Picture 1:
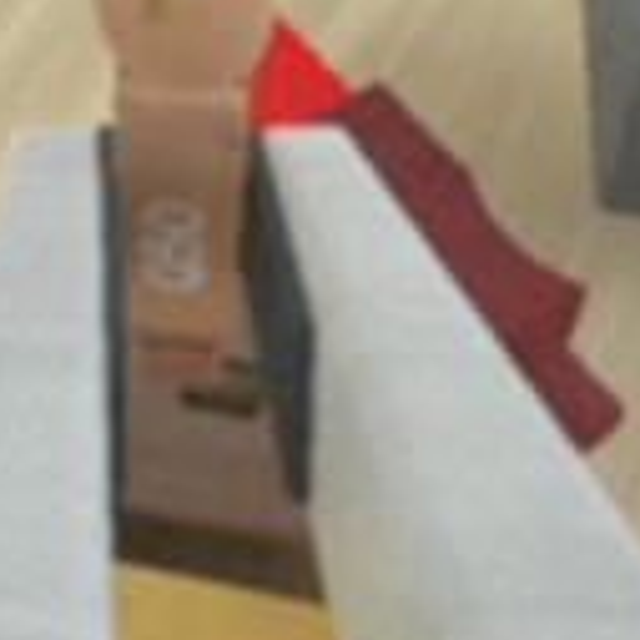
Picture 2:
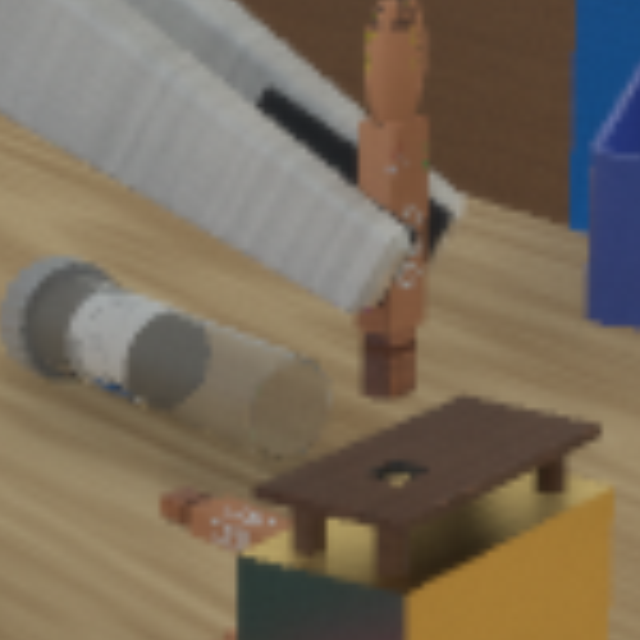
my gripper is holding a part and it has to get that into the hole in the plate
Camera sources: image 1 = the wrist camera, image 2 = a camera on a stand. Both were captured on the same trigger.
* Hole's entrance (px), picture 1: (222, 384)
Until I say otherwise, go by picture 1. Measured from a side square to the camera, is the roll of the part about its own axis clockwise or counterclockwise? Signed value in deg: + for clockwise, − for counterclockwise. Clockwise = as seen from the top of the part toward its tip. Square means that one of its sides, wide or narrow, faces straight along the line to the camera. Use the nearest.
+5.5
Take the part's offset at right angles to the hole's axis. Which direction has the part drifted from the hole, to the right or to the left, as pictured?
It has drifted to the left.
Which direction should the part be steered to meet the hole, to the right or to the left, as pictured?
It should be steered to the right.
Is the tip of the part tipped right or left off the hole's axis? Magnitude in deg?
1.4 degrees right
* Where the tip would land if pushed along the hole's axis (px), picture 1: (176, 418)
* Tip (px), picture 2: (388, 393)
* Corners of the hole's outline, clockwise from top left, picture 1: (185, 351), (265, 365), (259, 420), (177, 404)
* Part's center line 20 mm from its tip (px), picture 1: (180, 230)
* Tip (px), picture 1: (179, 362)
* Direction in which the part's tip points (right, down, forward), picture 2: [-0.05, 0.97, 0.25]
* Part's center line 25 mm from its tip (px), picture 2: (392, 221)
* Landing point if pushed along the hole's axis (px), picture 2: (387, 459)
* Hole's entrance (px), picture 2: (397, 471)
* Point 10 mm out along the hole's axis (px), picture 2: (398, 403)
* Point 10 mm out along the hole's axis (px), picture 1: (226, 326)
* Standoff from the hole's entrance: 10 mm
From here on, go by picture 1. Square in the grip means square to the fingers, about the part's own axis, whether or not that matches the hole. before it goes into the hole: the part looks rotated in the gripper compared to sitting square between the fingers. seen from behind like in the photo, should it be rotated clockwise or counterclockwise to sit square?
counterclockwise
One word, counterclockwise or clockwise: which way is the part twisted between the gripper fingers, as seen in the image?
clockwise
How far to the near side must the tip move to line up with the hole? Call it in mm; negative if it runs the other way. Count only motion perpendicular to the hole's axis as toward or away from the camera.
-4
